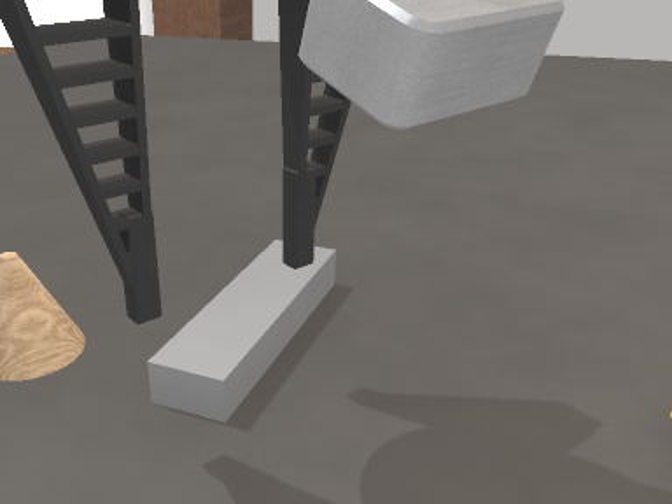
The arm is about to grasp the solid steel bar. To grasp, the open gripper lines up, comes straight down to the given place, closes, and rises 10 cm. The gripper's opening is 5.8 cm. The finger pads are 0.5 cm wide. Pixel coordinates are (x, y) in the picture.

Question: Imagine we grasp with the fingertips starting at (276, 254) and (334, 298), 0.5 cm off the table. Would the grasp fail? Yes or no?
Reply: Yes
